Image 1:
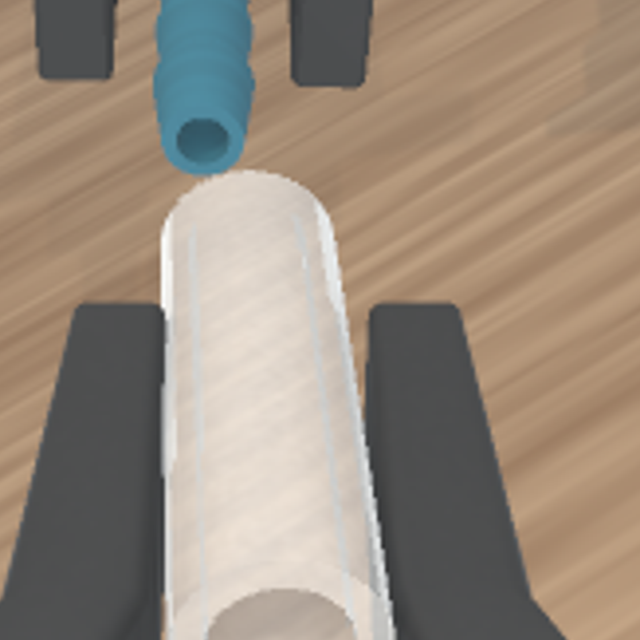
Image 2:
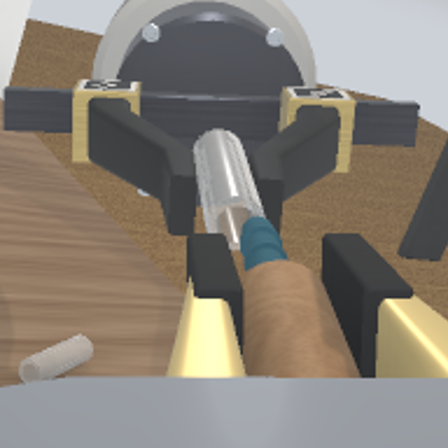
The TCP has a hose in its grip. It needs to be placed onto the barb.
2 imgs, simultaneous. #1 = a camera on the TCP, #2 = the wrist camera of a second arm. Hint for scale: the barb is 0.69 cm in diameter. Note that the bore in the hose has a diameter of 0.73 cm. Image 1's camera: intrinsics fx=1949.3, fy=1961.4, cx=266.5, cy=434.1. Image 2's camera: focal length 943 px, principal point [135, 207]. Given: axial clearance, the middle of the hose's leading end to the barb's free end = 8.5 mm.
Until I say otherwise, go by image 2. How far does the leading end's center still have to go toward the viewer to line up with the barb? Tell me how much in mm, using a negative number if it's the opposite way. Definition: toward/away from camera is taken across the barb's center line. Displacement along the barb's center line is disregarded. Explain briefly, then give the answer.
Image 2: leading end at [236, 224], barb at [257, 231]
Image 1: leading end at [247, 245], barb at [203, 141]
Let g be the gap along the axis, d the offset away from image 2's camera, and s the offset to the right in image 2
s ≈ -3.2 mm
In image 2 it looks 2.1 mm out along the axis: 0.37 g - 0.93 d - 0.02 s = 2.1
In image 1 it looks 6.3 mm out along the axis: 0.54 g + 0.81 d - 0.22 s = 6.3
Solving: g = 8.5 mm, d = 1.2 mm
Final answer: 1.2
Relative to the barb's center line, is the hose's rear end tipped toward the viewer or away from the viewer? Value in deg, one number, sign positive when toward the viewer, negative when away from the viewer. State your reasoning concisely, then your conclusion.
Leading end at [236, 224]
30 mm back along its center line: [220, 163]
If it were straight, that would be at [224, 173]
The difference has a component of 10.8 px toward the viewer
At about 4.56 px/mm, that's 10.8 / 4.56 = 2.4 mm
Its rear end leans asin(2.4 / 30) = 5° that way, so its leading end points away from the viewer
Final answer: 5
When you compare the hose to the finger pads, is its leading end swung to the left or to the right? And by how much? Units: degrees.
right, 3°
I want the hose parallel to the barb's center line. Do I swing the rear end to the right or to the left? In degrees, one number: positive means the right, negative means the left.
1
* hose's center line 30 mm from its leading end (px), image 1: [273, 561]
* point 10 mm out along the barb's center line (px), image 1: [202, 230]
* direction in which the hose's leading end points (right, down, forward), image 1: [-0.05, -0.60, 0.80]
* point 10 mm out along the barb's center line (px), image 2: [251, 210]
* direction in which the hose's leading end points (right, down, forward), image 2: [0.01, 0.41, -0.91]
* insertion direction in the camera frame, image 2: [-0.02, 0.34, -0.94]
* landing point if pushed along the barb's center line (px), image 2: [240, 242]
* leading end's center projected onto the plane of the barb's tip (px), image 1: [245, 168]
